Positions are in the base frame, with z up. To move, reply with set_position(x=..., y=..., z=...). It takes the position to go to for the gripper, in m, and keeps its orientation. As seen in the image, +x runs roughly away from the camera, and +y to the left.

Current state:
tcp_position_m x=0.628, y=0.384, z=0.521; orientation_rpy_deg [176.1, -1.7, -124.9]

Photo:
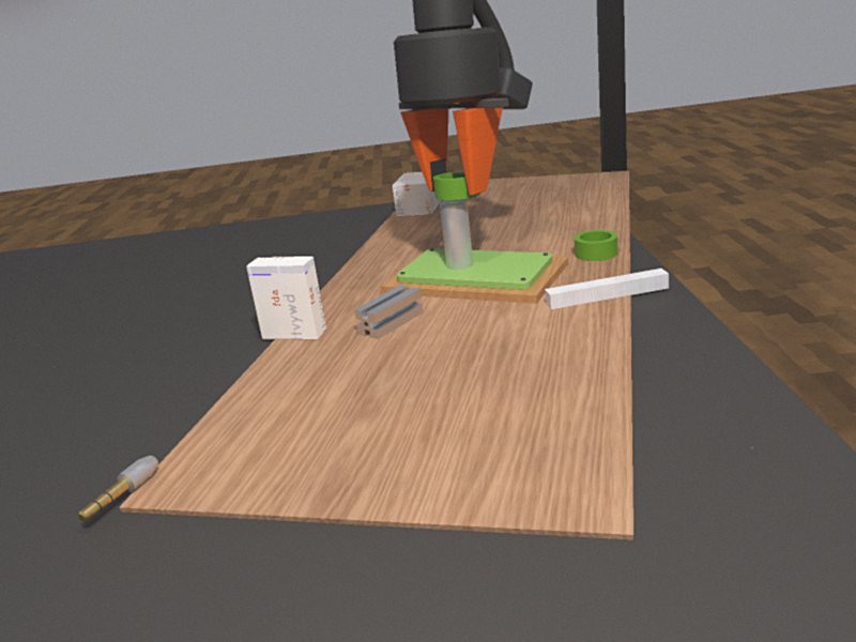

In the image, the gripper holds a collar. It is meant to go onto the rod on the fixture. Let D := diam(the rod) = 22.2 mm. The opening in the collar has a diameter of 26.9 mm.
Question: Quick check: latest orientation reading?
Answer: [176.1, -1.7, -124.9]
